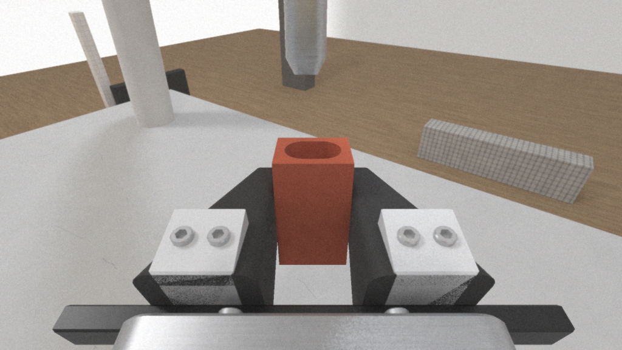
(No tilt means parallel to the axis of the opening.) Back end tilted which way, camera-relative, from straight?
Away from the camera.
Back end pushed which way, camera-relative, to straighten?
Toward the camera.
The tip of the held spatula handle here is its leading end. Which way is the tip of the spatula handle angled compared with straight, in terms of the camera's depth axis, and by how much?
Toward the camera, 5°
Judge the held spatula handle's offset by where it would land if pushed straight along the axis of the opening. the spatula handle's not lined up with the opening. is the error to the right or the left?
to the left
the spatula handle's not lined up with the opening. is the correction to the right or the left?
to the right
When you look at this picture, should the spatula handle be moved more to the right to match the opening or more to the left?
right
